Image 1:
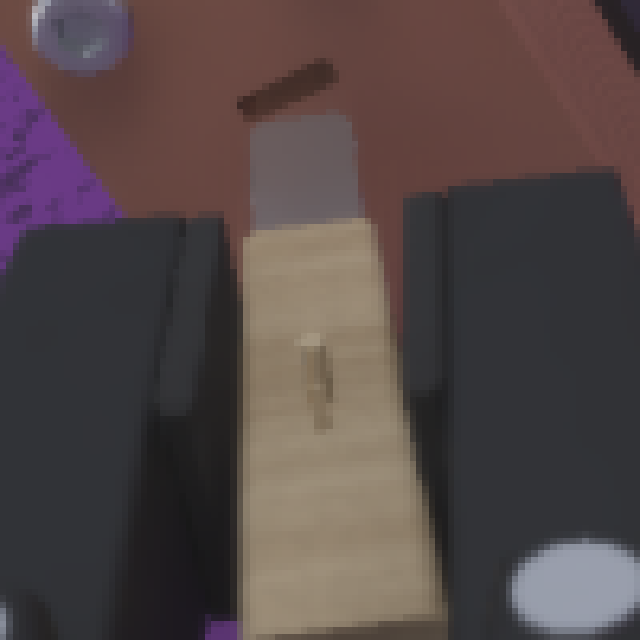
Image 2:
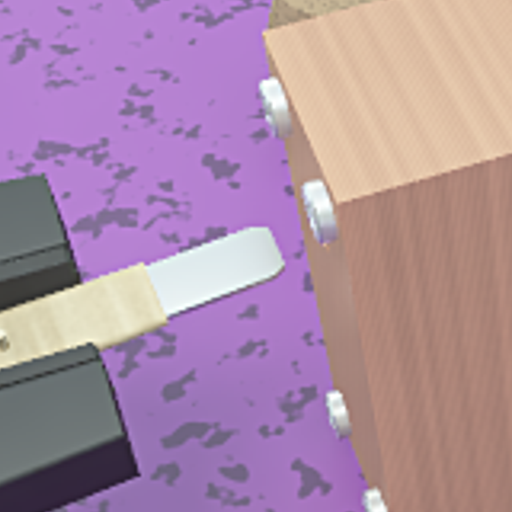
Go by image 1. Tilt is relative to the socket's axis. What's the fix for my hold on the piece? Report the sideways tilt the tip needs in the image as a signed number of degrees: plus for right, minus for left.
4.9°
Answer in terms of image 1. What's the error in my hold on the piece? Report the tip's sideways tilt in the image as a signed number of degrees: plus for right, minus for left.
-4.9°
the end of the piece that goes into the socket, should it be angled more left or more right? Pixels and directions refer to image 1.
right
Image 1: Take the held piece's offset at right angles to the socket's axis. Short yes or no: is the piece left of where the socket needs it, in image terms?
No
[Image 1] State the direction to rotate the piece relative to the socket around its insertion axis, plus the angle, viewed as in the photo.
counterclockwise, 23.3°
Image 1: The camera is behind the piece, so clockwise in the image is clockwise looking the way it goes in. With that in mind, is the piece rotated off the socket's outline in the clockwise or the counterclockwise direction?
It's rotated off in the clockwise direction.
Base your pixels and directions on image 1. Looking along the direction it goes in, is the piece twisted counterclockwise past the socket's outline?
No.
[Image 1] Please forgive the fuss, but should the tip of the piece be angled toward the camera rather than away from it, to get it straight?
Yes
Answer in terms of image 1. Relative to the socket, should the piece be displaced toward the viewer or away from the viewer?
Away from the viewer
